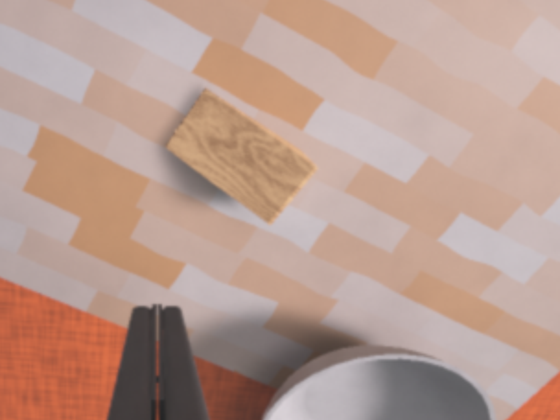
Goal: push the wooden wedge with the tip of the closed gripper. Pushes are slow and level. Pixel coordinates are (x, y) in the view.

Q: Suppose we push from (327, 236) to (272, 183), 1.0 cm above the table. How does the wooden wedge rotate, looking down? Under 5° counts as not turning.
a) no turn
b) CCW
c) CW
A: a
